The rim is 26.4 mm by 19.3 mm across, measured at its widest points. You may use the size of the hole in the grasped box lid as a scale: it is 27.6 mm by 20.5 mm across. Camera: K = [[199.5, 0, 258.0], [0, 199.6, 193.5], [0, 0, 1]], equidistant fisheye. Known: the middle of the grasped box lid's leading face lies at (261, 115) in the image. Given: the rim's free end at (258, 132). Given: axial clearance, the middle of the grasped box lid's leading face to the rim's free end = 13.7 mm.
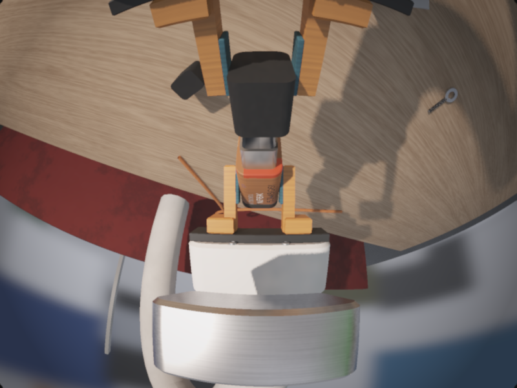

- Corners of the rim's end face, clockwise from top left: (242, 116), (275, 116), (278, 151), (239, 151)
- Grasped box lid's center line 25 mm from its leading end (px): (261, 67)
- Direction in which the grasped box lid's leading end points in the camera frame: [0.02, 0.48, 0.88]
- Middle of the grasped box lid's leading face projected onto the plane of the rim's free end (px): (261, 134)

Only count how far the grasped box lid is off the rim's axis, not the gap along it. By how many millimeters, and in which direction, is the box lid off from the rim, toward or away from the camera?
1.9 mm toward the camera

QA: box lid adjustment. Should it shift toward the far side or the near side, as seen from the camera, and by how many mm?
Far side, 1.9 mm

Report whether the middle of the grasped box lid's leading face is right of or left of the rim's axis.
Right

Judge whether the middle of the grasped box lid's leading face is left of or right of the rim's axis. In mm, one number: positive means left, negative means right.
-1.6
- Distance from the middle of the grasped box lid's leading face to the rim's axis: 2.5 mm
